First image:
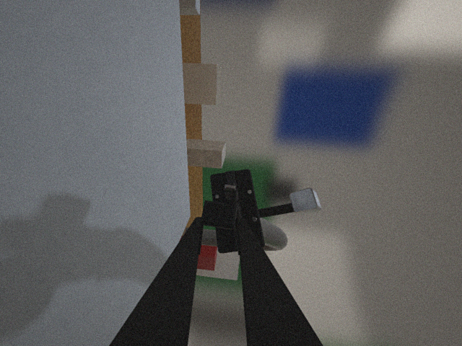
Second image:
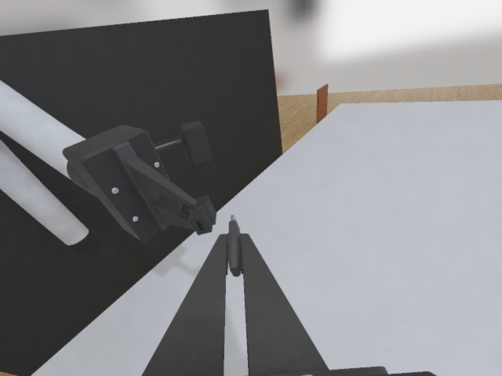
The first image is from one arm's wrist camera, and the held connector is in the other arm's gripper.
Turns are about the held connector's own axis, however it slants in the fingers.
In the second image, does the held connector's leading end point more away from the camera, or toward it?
Away
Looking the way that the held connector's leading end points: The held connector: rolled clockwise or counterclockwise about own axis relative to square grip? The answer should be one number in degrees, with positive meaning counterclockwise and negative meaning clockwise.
19
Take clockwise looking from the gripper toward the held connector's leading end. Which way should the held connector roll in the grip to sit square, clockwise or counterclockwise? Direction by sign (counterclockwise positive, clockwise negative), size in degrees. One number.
-19
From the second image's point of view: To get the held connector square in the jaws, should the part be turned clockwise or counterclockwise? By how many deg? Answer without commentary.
Clockwise, 19 deg
